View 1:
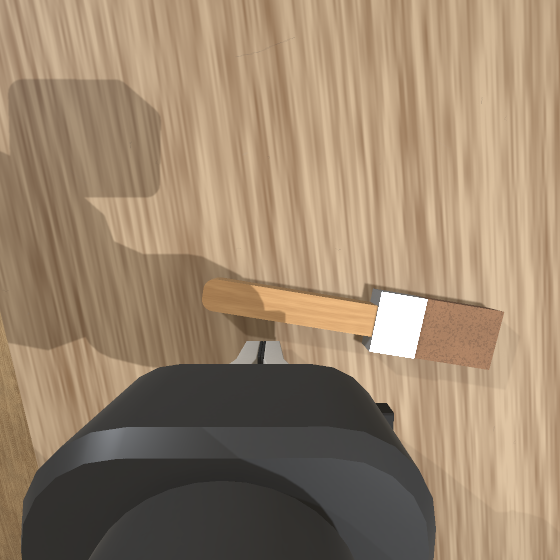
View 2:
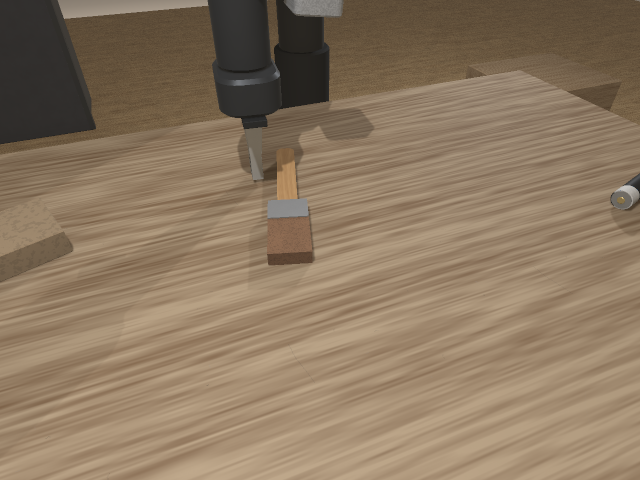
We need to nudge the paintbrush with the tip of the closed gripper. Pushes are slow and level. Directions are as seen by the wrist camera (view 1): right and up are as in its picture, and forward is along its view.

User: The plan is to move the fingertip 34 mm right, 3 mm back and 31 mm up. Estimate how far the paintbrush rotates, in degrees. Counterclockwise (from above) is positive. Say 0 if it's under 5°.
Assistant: -17

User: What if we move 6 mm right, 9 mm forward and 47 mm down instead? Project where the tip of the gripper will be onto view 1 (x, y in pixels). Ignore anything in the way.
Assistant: (273, 419)

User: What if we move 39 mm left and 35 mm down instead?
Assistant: (197, 407)

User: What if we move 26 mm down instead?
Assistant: (263, 393)
